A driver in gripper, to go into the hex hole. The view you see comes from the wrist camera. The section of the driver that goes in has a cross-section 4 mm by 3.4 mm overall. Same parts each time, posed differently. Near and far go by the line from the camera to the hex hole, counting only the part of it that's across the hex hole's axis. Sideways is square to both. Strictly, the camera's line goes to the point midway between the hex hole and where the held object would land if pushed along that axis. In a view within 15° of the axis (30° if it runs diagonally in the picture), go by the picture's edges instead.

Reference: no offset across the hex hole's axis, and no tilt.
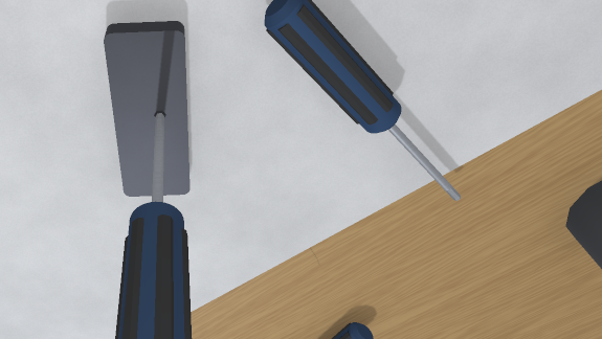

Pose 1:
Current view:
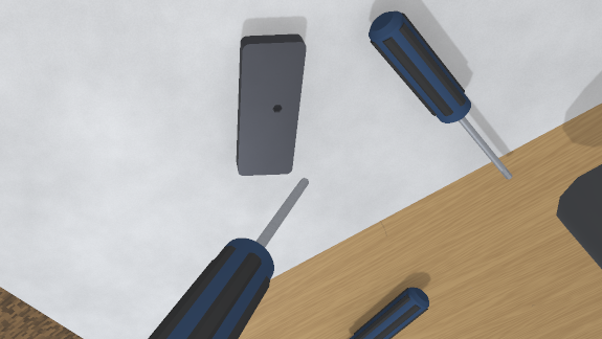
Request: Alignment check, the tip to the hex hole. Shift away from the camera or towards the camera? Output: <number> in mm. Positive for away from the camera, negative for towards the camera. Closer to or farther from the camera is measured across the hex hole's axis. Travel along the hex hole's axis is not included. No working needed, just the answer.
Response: +3.3
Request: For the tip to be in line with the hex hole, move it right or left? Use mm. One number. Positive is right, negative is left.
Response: -1.3
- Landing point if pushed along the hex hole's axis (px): (278, 103)
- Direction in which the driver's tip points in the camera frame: [0.47, -0.37, 0.80]
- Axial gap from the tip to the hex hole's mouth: 70.1 mm

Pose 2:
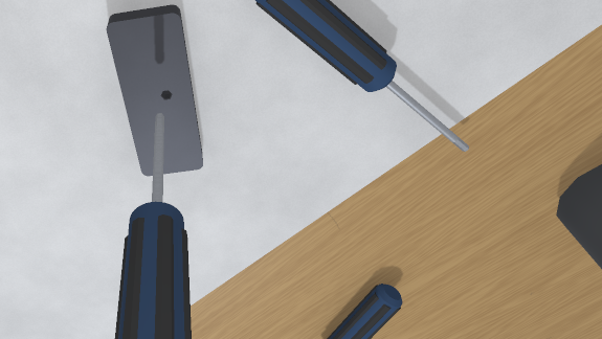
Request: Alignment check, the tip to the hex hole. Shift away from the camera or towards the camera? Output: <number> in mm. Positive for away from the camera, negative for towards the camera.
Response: +0.3
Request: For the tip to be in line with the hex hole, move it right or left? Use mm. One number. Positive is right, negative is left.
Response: +2.8
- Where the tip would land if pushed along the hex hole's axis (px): (160, 94)
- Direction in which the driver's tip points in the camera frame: [-0.02, -0.59, 0.80]
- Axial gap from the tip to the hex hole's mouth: 20.1 mm

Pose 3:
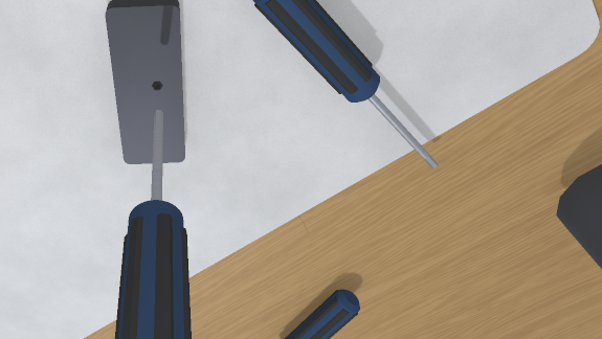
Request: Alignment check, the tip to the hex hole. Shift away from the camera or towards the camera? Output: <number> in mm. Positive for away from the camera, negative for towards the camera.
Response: +0.2
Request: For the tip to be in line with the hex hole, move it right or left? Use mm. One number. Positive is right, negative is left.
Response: -1.1
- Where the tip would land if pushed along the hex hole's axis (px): (159, 85)
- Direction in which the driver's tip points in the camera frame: [-0.02, -0.61, 0.80]
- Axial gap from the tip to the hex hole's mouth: 25.5 mm

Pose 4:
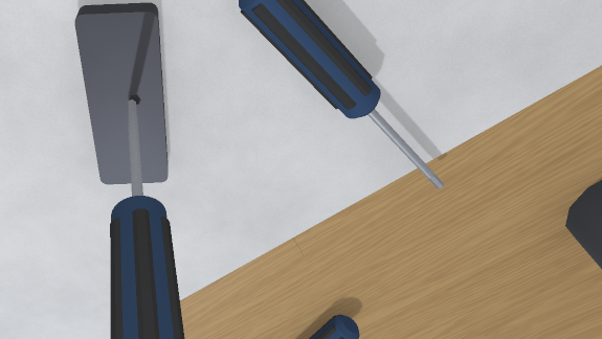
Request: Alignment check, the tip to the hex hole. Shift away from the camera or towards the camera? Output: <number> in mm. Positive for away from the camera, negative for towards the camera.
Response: -0.5
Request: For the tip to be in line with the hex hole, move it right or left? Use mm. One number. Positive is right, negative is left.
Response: +1.2
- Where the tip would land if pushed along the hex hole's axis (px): (131, 100)
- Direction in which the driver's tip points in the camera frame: [-0.11, -0.64, 0.76]
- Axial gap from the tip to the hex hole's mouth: 2.0 mm
